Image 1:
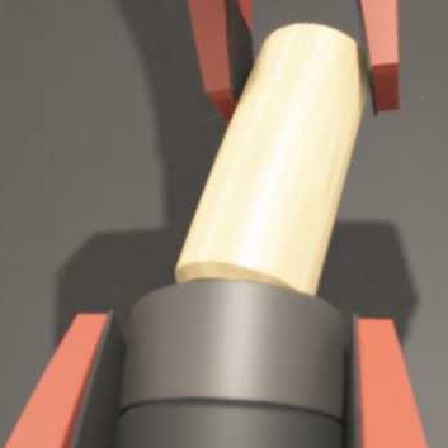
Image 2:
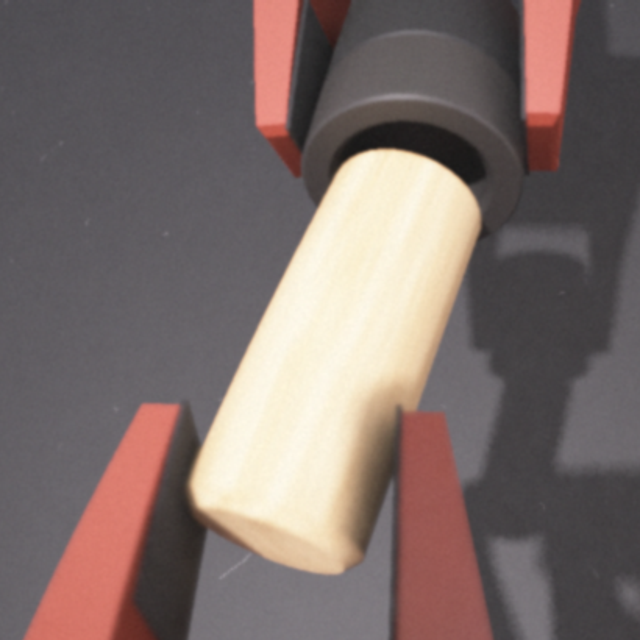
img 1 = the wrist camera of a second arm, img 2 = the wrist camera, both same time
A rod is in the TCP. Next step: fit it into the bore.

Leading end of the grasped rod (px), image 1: [239, 304]
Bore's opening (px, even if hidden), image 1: [239, 324]
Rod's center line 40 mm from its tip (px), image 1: [306, 94]
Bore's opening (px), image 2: [410, 183]
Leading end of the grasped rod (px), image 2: [410, 199]
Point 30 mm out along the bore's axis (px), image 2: [383, 371]
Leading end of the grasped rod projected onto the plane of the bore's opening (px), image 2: [412, 183]
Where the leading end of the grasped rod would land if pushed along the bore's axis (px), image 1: [238, 324]
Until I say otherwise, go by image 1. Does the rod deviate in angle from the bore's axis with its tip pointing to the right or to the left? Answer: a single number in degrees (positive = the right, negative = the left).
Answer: -11
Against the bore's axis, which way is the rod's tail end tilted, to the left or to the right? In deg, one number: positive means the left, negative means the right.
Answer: -11
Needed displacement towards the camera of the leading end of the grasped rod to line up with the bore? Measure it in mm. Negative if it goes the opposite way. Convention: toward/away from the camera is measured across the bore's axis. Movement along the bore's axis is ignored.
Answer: 0.1
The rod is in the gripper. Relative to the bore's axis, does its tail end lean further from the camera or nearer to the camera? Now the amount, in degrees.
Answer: Nearer, 3°
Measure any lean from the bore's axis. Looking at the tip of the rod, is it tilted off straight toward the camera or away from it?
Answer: Away
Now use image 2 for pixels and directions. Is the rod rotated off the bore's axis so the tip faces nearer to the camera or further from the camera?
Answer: Nearer
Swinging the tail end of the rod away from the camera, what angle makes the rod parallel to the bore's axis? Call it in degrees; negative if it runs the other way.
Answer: -2
